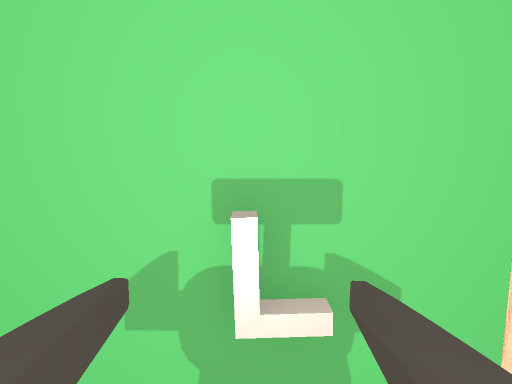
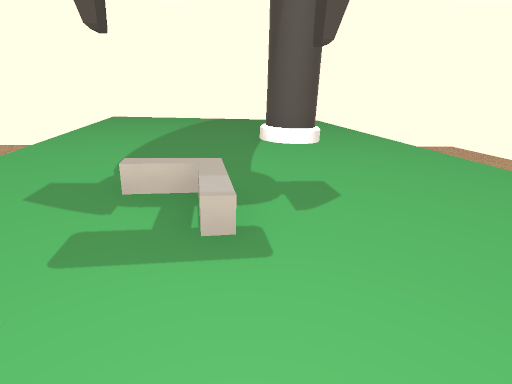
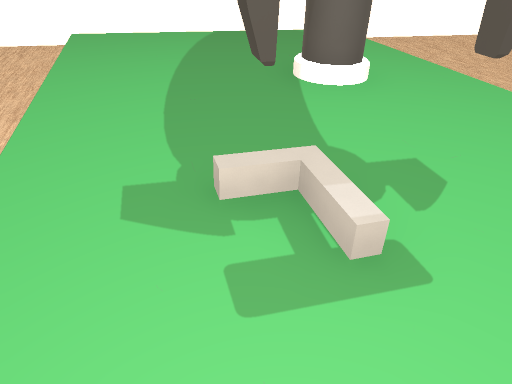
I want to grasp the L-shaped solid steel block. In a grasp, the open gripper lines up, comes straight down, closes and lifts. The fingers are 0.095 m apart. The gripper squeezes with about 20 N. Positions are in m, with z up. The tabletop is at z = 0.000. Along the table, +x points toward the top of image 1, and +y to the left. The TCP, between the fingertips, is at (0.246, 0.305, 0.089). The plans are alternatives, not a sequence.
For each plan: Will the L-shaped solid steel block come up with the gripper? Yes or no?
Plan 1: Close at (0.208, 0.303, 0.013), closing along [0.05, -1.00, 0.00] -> Yes
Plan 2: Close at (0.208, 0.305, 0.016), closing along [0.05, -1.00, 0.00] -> Yes
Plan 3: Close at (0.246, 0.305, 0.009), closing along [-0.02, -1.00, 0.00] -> Yes
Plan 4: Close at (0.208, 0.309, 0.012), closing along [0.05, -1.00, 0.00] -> Yes
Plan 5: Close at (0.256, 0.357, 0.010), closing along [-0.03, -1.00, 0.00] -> No
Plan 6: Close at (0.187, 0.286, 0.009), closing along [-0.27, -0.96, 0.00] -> Yes
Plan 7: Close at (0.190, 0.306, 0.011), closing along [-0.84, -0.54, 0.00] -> No
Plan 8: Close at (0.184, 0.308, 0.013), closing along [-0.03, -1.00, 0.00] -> No
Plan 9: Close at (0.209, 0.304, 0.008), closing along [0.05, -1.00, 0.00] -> Yes
